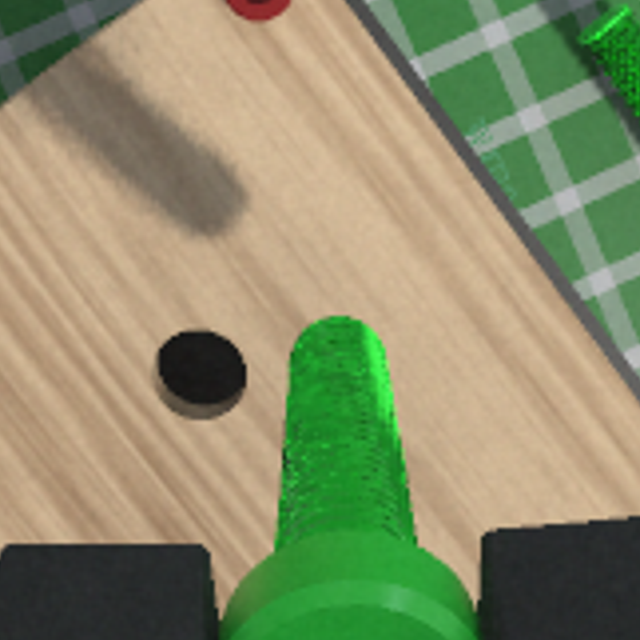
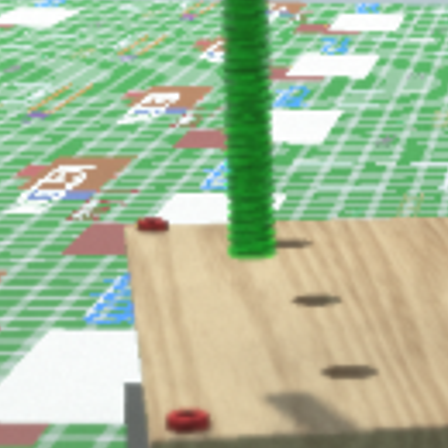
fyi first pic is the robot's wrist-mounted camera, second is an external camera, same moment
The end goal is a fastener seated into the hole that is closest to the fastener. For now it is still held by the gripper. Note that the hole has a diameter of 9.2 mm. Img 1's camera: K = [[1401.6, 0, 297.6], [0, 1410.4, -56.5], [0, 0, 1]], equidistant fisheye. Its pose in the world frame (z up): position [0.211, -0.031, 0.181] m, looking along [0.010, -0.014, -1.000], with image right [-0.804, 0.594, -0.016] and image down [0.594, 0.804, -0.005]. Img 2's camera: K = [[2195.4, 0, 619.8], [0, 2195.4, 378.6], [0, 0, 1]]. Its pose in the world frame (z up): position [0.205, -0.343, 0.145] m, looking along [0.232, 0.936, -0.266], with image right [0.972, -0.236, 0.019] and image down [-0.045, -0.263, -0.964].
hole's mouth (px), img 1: (199, 375)
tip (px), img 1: (338, 360)
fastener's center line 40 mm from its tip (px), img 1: (346, 567)
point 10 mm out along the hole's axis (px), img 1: (189, 408)
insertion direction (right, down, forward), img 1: [0.02, 0.01, 1.00]
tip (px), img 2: (252, 255)
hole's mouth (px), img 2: (349, 372)
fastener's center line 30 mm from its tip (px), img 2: (246, 62)
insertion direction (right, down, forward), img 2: [-0.02, 0.96, 0.27]
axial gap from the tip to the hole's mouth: 1.91 cm
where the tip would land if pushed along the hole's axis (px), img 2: (255, 373)
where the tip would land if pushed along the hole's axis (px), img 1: (335, 302)
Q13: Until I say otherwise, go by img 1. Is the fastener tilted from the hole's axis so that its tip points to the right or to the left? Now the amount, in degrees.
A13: 0 degrees
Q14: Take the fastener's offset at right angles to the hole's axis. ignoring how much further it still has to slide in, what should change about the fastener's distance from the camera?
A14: make it farther
